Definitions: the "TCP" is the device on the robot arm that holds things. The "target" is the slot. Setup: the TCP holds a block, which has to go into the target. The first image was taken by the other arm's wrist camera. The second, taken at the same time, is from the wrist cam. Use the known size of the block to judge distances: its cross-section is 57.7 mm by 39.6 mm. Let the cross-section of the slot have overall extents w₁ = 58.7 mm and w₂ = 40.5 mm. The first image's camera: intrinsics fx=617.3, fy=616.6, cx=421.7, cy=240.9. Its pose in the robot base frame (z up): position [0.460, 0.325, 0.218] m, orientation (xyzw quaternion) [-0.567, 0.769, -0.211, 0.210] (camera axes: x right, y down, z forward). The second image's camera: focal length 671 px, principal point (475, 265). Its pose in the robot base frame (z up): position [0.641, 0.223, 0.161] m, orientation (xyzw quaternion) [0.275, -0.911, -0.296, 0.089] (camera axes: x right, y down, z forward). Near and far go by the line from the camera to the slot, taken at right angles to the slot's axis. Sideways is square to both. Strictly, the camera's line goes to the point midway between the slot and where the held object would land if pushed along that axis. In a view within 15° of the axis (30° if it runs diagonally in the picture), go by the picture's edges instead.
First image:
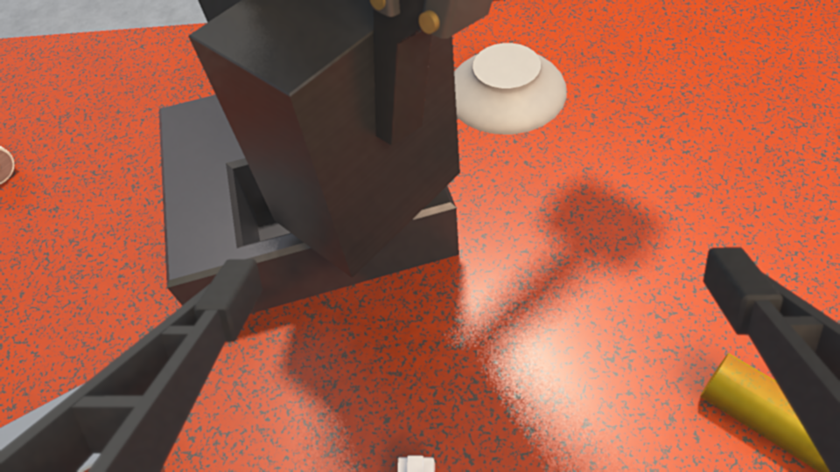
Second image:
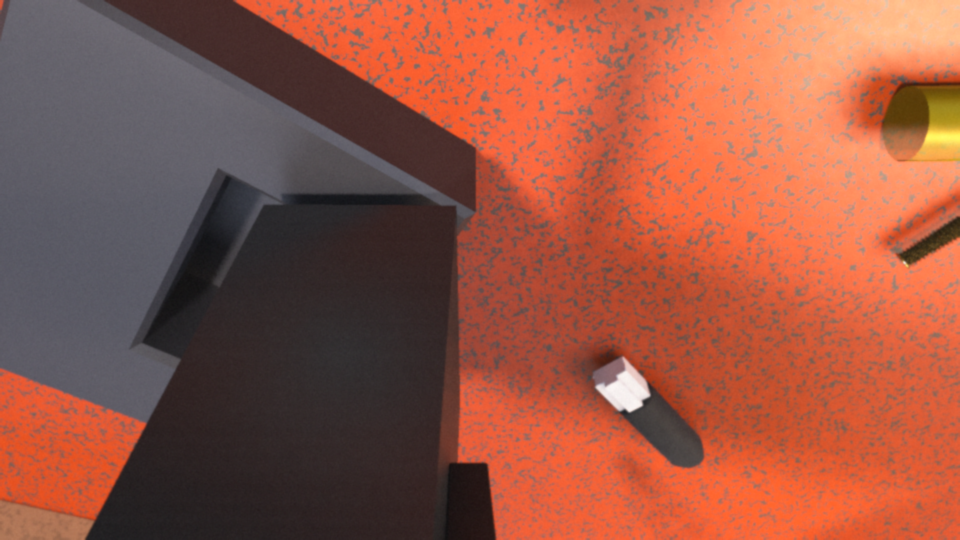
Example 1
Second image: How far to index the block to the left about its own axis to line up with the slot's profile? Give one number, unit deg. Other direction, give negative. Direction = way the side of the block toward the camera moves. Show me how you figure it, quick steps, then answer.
Across its leading end, its midline runs from (288, 312) to (456, 313)
Matched to the slot, that would run from (295, 274) to (444, 348)
So it's rolled about 34° to the left
=> -34

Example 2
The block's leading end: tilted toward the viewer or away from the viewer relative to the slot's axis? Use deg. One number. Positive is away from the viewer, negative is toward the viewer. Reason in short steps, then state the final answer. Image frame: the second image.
If it were straight, the block would be seen about 41° from end-on
It's seen about 40° from end-on
Its rear end leans 41 - 40 = 1° toward the viewer, so its leading end points away from the viewer
=> 1

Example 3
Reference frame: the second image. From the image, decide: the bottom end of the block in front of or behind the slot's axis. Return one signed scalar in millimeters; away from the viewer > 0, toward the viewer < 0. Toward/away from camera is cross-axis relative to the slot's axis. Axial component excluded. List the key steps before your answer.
The second image: leading end at (372, 312), slot at (258, 308)
The first image: leading end at (368, 197), slot at (309, 182)
Let g be the gap along the axis, d the offset away from the second image's camera, and s the offset to the right in the second image
s ≈ 25.7 mm
In the second image it looks -7.8 mm out along the axis: 0.68 g + 0.73 d - 0.08 s = -7.8
In the first image it looks 18.5 mm across the axis (right is positive): -0.99 d + 0.14 s = 18.5
Solving: g = 7.7 mm, d = -15.1 mm
=> -15.1

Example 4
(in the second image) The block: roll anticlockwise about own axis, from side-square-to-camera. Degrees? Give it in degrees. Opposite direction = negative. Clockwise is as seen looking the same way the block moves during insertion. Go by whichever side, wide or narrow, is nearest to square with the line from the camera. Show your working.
Across its leading end, its midline runs from (288, 312) to (456, 313)
Square to the camera, that would run from (288, 295) to (454, 329)
So it's rolled about 14° anticlockwise
=> 14

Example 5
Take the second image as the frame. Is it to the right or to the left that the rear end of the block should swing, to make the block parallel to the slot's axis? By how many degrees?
1° right
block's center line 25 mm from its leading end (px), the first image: (357, 150)
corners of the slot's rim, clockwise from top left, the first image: (230, 165), (369, 128), (393, 201), (241, 242)
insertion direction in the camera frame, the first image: [0.08, 0.56, 0.82]
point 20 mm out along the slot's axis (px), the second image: (234, 366)
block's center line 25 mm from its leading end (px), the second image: (355, 392)
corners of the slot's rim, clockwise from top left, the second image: (223, 179), (389, 264), (284, 408), (138, 348)
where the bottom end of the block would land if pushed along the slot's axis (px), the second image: (376, 292)
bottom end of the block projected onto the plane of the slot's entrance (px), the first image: (372, 210)

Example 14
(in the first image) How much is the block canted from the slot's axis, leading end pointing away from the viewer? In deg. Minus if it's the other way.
-1

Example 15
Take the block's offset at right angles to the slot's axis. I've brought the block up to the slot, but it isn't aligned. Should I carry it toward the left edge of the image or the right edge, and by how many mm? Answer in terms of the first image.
The left edge, 19.8 mm

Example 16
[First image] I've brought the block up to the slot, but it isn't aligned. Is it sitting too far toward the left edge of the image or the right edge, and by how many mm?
The right edge, 19.8 mm
